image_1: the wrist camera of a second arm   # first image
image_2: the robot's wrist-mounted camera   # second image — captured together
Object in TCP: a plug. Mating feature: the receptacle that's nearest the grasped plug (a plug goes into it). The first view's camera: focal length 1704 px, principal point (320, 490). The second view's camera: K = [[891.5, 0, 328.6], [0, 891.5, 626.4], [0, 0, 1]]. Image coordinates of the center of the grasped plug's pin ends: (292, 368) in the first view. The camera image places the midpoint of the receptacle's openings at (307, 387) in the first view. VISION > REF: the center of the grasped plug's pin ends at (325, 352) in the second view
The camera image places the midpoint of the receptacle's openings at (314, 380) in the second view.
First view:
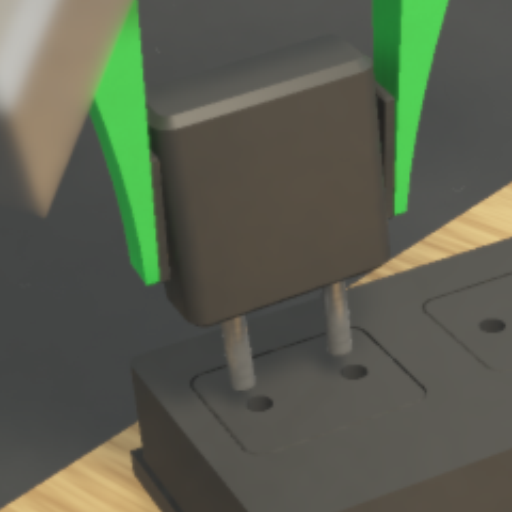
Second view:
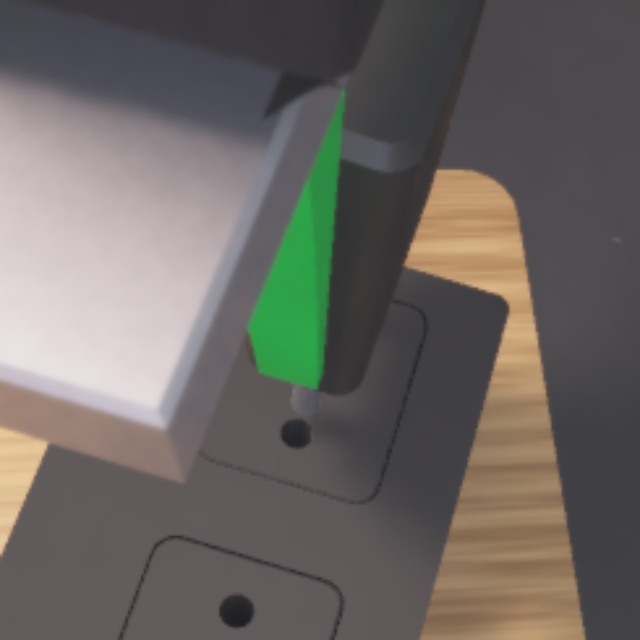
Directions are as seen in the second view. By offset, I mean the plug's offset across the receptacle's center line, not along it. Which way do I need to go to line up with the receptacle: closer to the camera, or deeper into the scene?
Closer to the camera.

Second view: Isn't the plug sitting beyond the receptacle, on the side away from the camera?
Yes

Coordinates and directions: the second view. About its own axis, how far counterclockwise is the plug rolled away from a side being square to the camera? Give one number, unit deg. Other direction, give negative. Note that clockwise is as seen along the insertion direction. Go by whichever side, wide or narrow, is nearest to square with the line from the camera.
-9

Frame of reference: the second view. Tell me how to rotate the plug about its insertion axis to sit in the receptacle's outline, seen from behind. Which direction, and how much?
Counterclockwise, 2 degrees

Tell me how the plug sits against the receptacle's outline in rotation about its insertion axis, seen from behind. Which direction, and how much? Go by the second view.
Clockwise, 2 degrees

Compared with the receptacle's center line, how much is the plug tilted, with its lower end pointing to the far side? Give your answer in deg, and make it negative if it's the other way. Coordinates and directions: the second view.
-2

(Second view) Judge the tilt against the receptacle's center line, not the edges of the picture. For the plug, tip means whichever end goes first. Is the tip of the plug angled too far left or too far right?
Too far left

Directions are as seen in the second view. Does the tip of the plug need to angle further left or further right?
Further right
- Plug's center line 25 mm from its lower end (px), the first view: (274, 244)
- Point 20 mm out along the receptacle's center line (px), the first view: (300, 291)
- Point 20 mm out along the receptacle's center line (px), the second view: (323, 299)
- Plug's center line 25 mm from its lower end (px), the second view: (348, 231)
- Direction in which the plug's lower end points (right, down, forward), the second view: [-0.11, 0.30, 0.95]
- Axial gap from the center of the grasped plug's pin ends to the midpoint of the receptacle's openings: 4.6 mm
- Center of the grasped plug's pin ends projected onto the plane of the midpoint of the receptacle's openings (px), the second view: (323, 368)
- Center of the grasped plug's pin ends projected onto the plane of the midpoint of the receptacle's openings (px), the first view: (293, 389)

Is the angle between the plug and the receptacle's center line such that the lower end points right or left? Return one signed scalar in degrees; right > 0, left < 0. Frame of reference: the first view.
3
